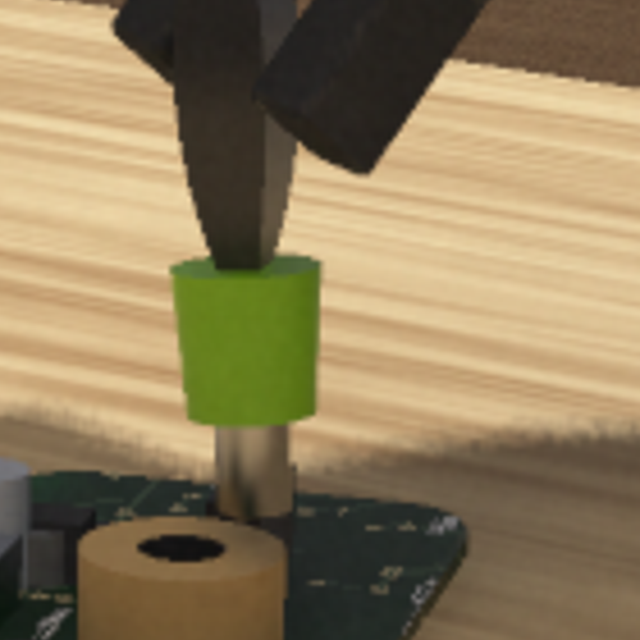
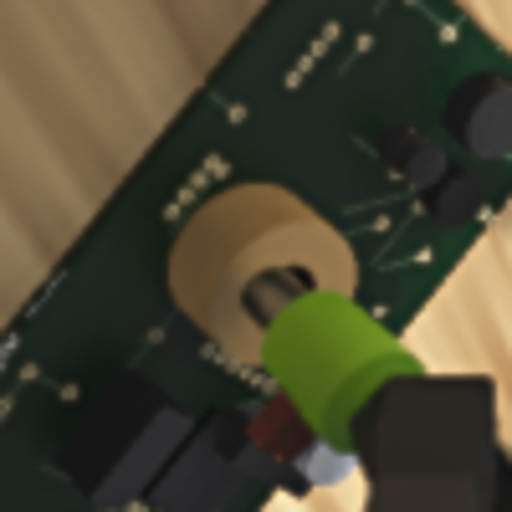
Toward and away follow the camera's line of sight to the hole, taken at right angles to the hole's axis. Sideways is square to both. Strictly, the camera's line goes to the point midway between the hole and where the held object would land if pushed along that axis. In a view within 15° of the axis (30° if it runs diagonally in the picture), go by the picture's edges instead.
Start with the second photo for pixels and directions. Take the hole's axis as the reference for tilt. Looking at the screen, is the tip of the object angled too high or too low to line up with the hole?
Too high

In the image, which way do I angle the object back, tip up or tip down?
Tip down

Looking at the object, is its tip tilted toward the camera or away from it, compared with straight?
toward

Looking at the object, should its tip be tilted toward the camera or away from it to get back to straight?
away

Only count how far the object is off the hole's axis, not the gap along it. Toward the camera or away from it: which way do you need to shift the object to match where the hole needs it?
Away
